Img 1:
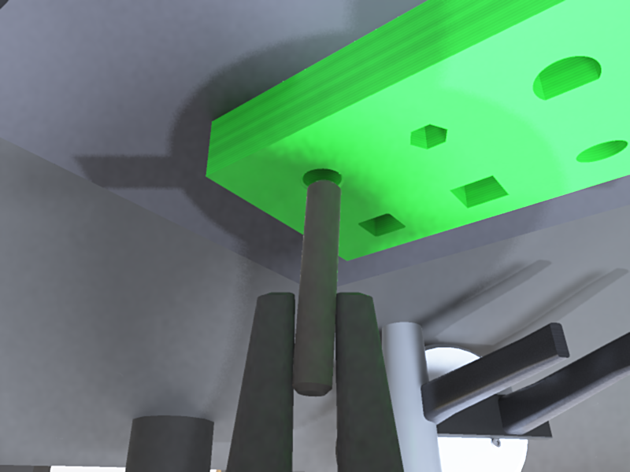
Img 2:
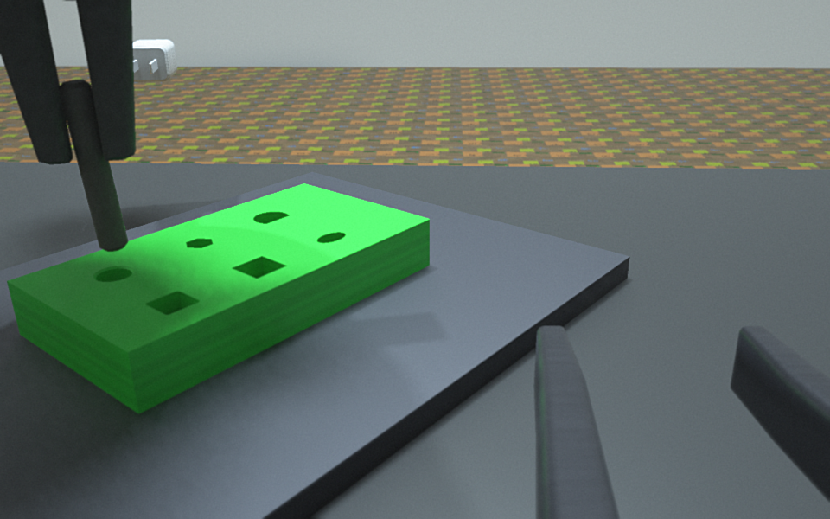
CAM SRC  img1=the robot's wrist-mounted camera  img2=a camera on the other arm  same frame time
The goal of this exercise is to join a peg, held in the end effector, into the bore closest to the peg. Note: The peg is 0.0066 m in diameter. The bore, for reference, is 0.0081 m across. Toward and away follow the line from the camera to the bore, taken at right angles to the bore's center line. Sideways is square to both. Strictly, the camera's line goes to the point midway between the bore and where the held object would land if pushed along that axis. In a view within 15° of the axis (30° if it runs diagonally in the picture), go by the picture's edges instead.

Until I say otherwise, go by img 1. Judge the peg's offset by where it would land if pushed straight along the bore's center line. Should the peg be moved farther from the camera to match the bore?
Yes

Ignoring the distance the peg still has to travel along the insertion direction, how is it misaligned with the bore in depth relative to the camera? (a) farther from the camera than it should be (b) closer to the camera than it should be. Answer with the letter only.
b

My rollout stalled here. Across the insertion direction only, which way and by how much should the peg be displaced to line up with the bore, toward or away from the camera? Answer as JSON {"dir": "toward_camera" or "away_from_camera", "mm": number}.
{"dir": "away_from_camera", "mm": 5.0}

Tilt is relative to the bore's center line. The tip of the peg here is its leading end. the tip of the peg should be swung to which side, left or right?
left

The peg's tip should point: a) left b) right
a
